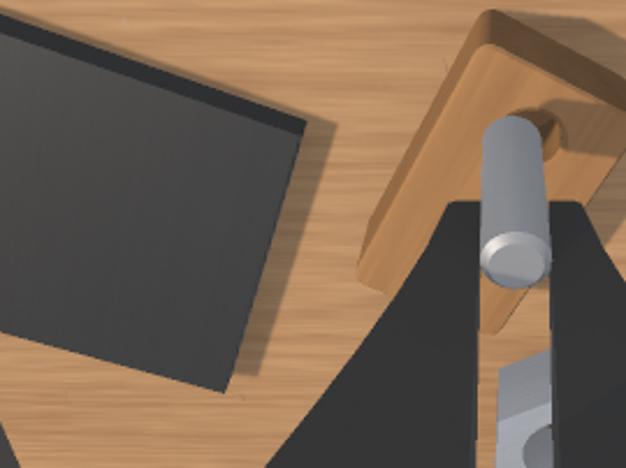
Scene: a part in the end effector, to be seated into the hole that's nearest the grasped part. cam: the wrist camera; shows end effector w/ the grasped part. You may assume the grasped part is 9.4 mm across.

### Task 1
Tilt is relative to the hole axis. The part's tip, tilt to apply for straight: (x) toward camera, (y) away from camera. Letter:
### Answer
y
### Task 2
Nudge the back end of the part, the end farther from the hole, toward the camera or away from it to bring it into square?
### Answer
Toward the camera
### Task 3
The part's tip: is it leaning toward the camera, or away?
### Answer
toward
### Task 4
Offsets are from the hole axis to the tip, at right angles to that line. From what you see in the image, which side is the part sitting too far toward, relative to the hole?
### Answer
The left
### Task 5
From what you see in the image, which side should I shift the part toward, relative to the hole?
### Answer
The right
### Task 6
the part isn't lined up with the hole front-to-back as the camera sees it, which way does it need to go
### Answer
back, away from the camera
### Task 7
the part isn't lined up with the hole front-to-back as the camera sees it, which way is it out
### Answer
forward, toward the camera
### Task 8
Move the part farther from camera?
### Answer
Yes
